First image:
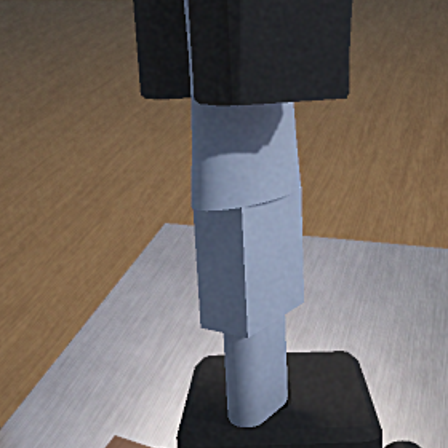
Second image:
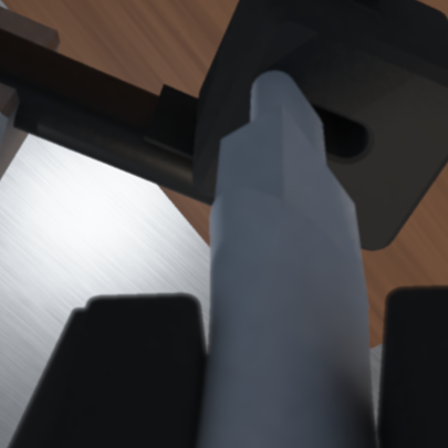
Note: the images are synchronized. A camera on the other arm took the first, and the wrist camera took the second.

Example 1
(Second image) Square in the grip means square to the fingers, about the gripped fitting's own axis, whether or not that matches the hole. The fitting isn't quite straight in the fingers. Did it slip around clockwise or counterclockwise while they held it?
It slipped around counterclockwise, 31 degrees.
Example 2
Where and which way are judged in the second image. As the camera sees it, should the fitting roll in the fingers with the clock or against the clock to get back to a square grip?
with the clock
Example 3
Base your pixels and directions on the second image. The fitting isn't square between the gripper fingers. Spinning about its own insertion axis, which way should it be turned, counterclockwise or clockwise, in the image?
clockwise
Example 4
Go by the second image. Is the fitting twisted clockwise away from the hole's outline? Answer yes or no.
Yes
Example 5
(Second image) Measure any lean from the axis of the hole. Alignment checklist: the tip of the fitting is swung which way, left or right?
right
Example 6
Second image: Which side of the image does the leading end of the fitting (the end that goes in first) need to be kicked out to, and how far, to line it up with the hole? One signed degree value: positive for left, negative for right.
2°
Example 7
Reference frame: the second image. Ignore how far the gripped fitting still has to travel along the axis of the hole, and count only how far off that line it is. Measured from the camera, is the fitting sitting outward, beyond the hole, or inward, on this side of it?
Inward
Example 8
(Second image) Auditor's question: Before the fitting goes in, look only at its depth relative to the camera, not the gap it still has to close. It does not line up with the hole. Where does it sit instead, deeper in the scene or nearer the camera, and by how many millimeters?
Nearer the camera, 4.5 mm
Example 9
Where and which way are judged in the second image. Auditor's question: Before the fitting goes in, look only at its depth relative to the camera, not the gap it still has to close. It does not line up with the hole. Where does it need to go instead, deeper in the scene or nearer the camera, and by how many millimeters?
Deeper in the scene, 4.5 mm
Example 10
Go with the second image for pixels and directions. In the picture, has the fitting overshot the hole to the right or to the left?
It has overshot to the left.
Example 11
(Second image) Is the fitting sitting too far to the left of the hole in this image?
Yes
